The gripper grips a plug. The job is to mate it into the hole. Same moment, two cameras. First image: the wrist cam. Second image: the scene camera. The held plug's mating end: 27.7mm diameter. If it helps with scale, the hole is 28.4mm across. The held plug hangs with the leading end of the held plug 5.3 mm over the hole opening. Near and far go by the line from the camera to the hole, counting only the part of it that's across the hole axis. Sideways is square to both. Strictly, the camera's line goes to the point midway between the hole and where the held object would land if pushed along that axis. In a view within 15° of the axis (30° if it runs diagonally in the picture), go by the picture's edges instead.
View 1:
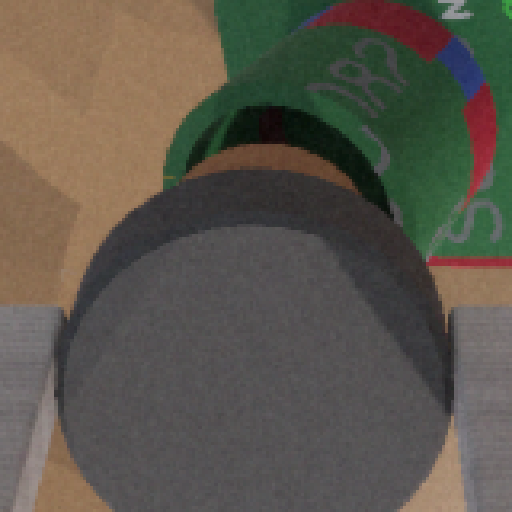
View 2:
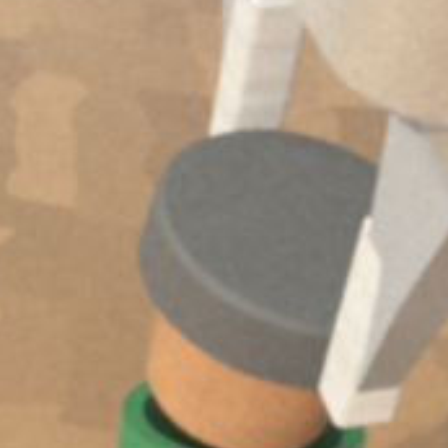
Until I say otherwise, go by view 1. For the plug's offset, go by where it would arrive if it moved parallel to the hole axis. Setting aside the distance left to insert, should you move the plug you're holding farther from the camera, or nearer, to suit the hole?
Nearer
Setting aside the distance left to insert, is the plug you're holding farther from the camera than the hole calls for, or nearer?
Farther
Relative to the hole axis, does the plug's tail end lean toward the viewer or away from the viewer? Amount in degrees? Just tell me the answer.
toward, 15 deg
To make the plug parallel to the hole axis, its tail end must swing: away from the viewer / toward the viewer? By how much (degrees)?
away, 15 deg
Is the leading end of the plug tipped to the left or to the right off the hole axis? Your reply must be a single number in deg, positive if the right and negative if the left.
-18
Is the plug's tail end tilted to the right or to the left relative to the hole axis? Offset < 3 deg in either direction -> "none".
right
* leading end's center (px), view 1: [265, 245]
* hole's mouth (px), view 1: [284, 214]
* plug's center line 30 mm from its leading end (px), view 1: [254, 398]
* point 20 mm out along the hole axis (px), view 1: [207, 295]
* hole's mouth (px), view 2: [244, 419]
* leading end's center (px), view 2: [239, 384]
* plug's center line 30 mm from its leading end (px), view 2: [304, 224]
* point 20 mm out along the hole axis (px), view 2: [263, 284]
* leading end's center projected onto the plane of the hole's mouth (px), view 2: [234, 419]
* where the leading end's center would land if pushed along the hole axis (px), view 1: [284, 225]
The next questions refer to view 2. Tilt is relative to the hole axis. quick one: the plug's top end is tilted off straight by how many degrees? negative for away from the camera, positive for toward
+21°
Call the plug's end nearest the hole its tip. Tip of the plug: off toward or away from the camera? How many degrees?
Away, 21°
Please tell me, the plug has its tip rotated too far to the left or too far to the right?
Too far to the left.
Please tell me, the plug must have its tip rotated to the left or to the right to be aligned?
To the right.
